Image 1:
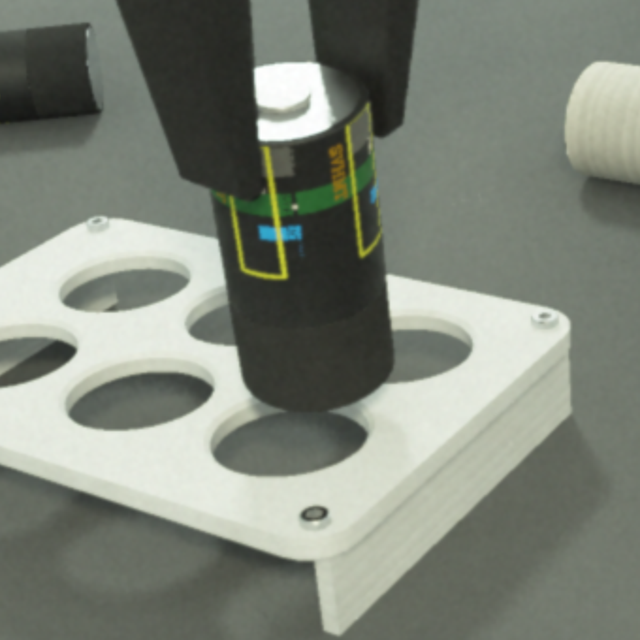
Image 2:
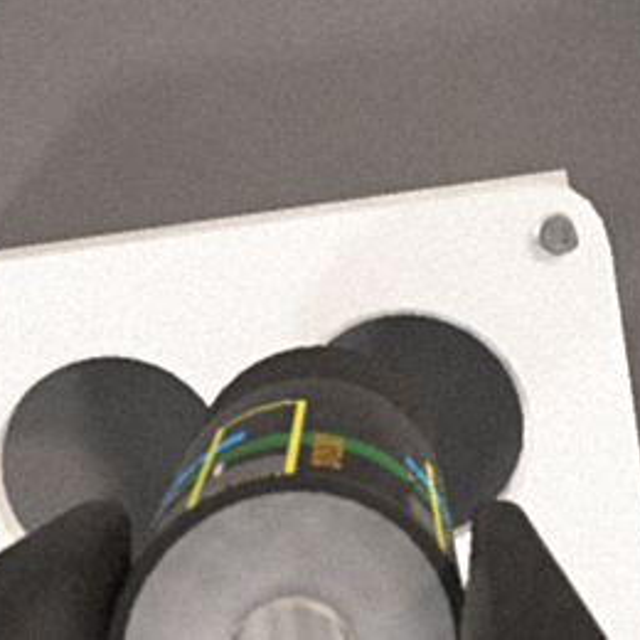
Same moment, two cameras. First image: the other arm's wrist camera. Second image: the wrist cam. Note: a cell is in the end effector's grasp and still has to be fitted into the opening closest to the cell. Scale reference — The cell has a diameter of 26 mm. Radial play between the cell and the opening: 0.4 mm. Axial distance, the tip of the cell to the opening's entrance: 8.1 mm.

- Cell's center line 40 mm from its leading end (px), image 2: (297, 609)
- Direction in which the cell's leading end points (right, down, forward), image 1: [0.08, 0.79, 0.61]
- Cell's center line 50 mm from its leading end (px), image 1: (282, 100)

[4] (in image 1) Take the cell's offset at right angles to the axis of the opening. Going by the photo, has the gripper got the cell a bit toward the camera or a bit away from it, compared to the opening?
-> A bit away from the camera, 6.5 mm.

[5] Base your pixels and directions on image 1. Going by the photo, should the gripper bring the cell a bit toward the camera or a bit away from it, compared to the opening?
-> A bit toward the camera, 6.5 mm.
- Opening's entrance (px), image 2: (404, 435)
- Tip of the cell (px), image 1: (317, 365)
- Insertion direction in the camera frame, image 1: [0.09, 0.87, 0.49]
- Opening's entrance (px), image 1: (288, 430)
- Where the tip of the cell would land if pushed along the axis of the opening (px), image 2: (324, 441)
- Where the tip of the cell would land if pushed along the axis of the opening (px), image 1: (323, 407)
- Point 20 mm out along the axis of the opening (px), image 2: (388, 509)
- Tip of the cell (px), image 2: (314, 469)

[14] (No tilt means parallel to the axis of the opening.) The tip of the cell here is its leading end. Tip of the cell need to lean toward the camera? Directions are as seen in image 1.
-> Yes

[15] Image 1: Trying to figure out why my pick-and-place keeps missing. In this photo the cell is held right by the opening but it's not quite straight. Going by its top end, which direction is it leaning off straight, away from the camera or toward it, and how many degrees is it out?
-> Toward the camera, 9°
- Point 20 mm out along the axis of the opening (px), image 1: (274, 324)

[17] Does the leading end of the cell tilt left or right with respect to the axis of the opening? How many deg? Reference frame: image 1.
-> Right, 1 degree

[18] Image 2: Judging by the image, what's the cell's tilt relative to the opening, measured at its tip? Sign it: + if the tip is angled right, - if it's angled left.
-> -4°
